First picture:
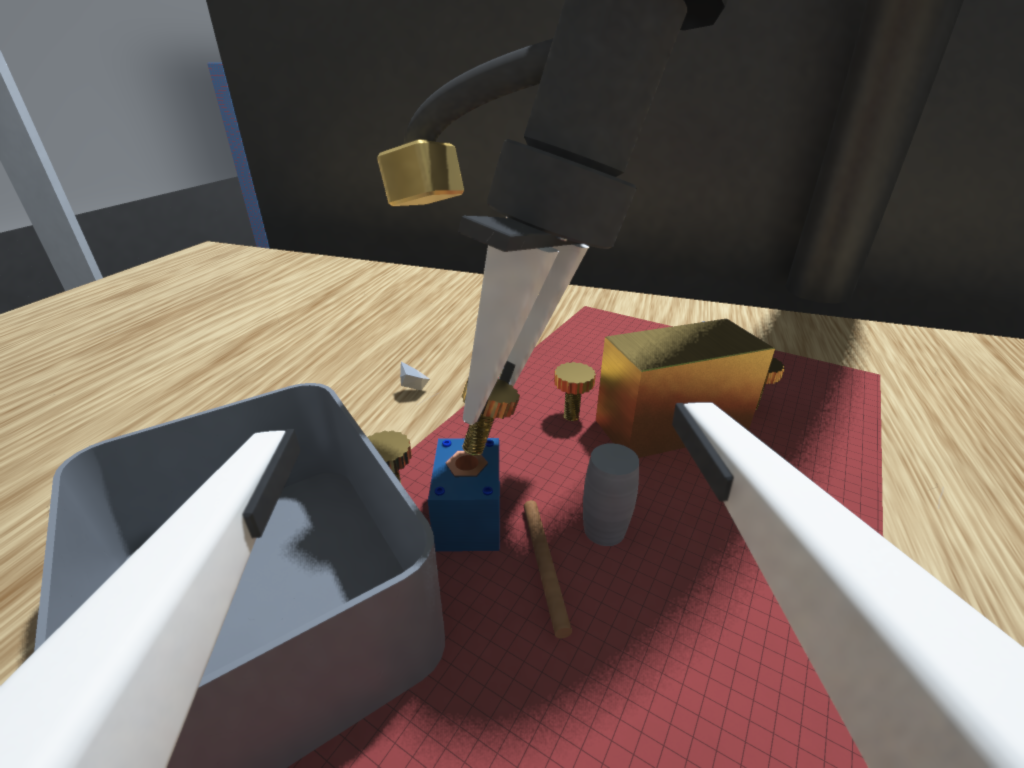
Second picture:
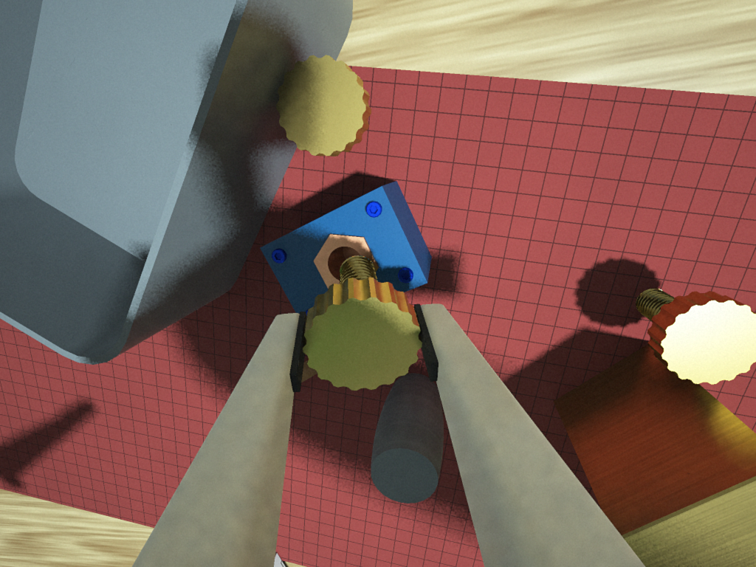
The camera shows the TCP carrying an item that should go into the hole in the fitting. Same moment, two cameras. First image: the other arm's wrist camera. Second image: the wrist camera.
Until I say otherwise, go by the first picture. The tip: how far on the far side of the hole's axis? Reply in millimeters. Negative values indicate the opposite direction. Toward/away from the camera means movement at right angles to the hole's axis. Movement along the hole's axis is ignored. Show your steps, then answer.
The first picture: tip at (472, 449), hole at (466, 462)
The second picture: tip at (357, 270), hole at (345, 264)
Let g be the gap along the axis, d the offset away from the first picture's camera, and s the offset to the right in the first picture
s ≈ 3.3 mm
In the first picture it looks 6.8 mm out along the axis: 0.75 g + 0.66 d - 0.01 s = 6.8
In the second picture it looks -1.3 mm out along the axis: 0.35 g - 0.91 d + 0.22 s = -1.3
Solving: g = 5.3 mm, d = 4.3 mm
So: +4.3

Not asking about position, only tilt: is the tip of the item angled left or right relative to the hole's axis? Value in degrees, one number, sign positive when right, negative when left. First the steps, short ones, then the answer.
Tip at (472, 449)
30 mm back along its center line: (488, 402)
If it were straight, that would be at (470, 404)
The difference has a component of 18.7 px right
At about 1.94 px/mm, that's 18.7 / 1.94 = 9.6 mm
Its tail end leans asin(9.6 / 30) = 19° that way, so its tip points left
So: -19

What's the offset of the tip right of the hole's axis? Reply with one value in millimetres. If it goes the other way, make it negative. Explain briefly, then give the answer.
Tip at (472, 449), hole at (466, 462)
Gap along the axis ≈ 5.3 mm
Pushed straight in, it lands at (472, 457)
Its miss has a component of 6.1 px right
Scale that way ≈ 1.84 px/mm
Offset = 6.1 / 1.84 = 3.3 mm
So: +3.3
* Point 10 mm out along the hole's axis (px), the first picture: (465, 448)
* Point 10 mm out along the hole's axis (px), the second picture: (337, 272)
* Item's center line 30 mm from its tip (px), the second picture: (361, 325)
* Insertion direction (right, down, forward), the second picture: [0.17, -0.29, 0.94]
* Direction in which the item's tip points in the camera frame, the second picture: [-0.08, -0.50, 0.86]
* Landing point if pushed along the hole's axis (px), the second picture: (360, 266)
